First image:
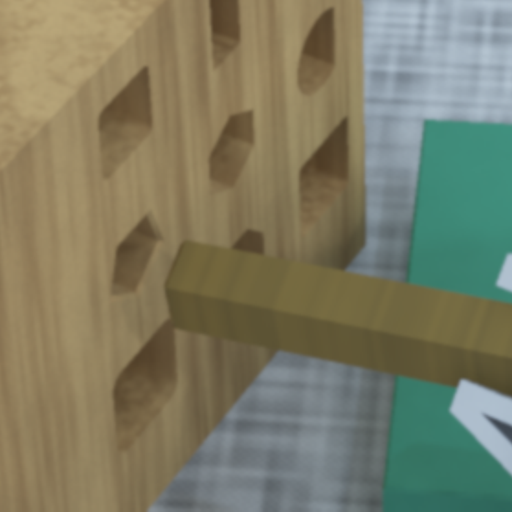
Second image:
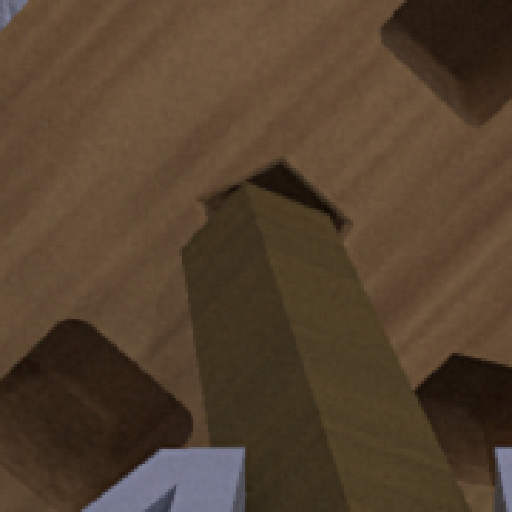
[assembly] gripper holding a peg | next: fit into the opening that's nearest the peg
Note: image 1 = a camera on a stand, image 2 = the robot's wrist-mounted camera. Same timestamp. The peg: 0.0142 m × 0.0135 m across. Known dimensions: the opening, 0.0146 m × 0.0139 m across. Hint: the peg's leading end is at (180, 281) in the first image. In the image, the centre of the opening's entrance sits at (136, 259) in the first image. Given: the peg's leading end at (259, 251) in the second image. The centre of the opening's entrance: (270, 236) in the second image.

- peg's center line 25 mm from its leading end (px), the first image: (326, 311)
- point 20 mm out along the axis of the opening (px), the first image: (243, 303)
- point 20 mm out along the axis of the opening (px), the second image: (255, 308)
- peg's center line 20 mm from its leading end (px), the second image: (284, 333)
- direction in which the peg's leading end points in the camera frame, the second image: [-0.18, -0.26, 0.95]
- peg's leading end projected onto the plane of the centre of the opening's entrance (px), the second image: (266, 221)
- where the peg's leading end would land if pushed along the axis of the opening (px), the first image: (131, 261)
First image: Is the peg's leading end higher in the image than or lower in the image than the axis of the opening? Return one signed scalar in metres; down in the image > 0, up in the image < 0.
0.0006
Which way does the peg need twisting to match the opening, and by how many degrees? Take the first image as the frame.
Clockwise, 19°
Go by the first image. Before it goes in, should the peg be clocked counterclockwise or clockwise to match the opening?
clockwise
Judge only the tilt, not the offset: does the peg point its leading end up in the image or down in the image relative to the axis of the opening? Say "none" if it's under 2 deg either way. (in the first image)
down
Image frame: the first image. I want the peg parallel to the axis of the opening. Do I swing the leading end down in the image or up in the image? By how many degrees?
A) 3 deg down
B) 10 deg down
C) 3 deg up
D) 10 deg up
D
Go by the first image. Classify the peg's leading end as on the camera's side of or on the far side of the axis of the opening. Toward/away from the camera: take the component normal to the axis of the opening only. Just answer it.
camera's side
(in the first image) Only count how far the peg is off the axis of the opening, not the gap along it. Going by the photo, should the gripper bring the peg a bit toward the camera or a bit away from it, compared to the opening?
A bit away from the camera, 1.5 mm.
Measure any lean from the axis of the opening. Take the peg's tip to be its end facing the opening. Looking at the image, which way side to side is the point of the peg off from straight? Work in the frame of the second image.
Left
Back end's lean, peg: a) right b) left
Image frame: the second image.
a
